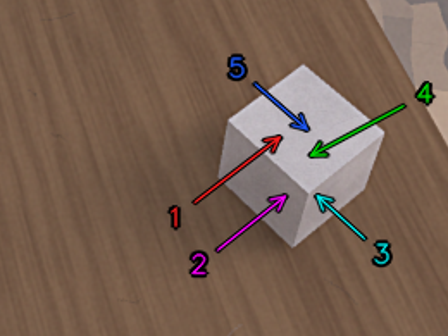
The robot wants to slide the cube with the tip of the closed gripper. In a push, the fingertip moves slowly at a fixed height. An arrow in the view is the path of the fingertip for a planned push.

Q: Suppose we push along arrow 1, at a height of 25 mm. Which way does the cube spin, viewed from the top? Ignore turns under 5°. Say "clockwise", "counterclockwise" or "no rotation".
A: clockwise
